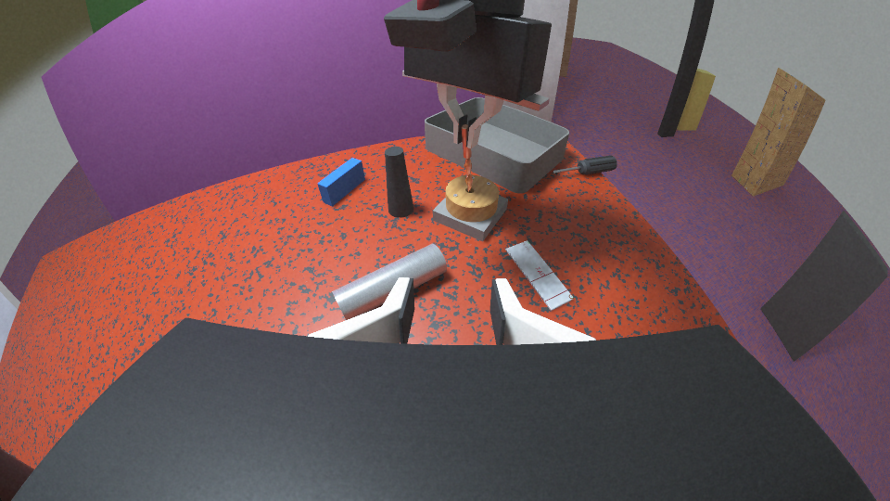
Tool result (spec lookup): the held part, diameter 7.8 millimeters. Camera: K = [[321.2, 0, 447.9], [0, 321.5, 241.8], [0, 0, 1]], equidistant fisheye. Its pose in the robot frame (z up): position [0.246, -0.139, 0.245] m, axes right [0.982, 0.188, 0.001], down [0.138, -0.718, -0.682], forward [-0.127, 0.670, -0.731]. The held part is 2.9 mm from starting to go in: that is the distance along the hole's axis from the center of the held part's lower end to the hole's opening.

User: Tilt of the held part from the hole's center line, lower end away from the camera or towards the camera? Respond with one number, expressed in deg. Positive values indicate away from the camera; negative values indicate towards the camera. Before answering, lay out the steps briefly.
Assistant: If it were straight, the held part would be seen about 53° from end-on
It's seen about 48° from end-on
Its top leans 53 - 48 = 5° towards the camera, so its lower end points away from the camera
Answer: 5
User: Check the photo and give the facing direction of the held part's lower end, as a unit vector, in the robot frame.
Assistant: [0.07, 0.09, -0.99]
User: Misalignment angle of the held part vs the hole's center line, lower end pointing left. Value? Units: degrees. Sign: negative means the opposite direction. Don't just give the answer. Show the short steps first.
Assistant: Lower end at (469, 189)
50 mm back along its center line: (467, 150)
If it were straight, that would be at (471, 148)
The difference has a component of 4.3 px left
At about 1.05 px/mm, that's 4.3 / 1.05 = 4.1 mm
Its top leans asin(4.1 / 50) = 5° that way, so its lower end points right
Answer: -5
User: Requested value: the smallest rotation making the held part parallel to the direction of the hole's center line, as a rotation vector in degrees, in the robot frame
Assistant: [-5, 4, 0]
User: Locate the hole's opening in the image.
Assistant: (470, 190)
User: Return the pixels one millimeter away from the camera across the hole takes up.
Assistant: 0.6
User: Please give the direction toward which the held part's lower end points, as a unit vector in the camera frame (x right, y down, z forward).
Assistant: [0.09, 0.62, 0.78]
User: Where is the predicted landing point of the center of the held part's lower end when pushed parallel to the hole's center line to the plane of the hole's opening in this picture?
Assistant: (469, 191)
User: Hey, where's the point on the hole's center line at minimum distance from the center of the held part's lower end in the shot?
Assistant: (470, 187)
